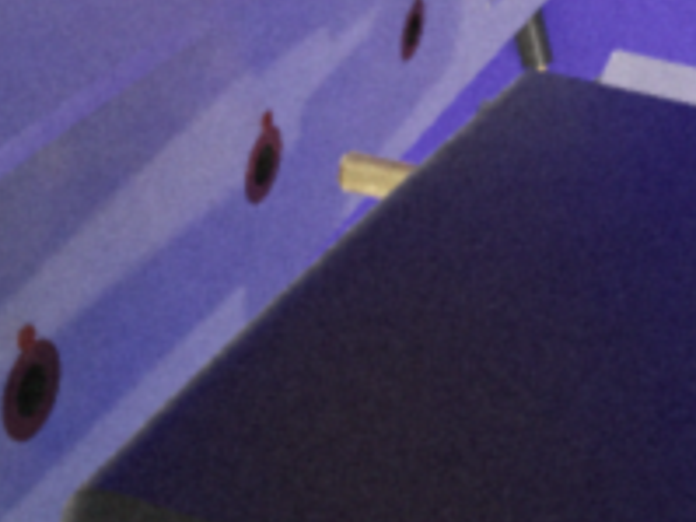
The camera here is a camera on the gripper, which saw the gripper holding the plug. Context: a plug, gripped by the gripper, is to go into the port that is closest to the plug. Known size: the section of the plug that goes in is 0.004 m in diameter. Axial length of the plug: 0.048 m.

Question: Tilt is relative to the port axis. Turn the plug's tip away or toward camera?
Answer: away
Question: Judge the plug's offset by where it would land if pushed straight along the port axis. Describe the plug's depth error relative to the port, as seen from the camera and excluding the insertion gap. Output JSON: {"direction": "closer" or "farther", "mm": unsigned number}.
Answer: {"direction": "farther", "mm": 2.2}
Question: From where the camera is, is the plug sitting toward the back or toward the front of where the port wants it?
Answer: back
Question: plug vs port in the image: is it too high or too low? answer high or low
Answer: high
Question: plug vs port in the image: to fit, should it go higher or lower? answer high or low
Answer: low
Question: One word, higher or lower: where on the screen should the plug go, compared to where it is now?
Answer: lower
